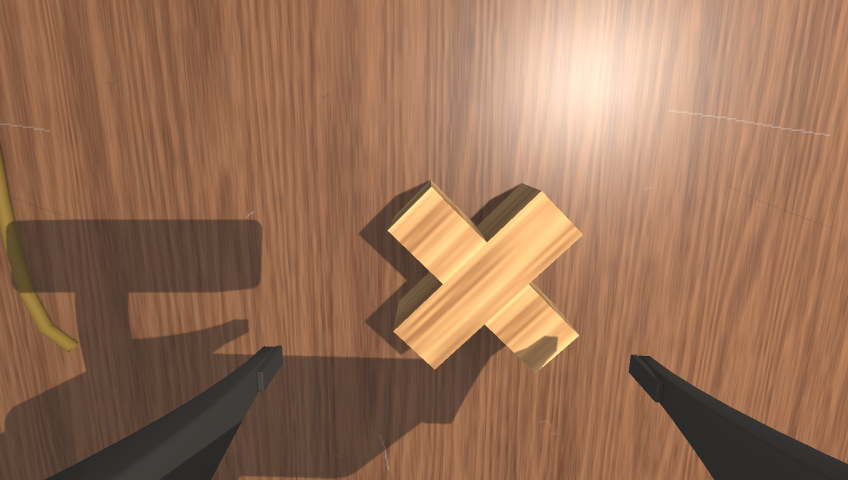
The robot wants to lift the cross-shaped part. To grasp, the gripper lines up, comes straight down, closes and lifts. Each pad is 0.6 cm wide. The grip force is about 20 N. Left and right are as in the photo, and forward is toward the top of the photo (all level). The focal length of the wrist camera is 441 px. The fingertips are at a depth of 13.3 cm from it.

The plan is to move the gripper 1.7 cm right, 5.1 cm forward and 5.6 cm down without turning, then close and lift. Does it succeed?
No.

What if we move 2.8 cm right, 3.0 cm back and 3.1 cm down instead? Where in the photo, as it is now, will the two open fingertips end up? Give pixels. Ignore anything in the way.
[386, 390] and [658, 397]

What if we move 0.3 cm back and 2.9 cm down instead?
[308, 324] and [593, 331]

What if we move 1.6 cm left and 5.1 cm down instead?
[284, 297] and [535, 303]

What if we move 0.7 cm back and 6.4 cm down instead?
[329, 303] and [563, 309]
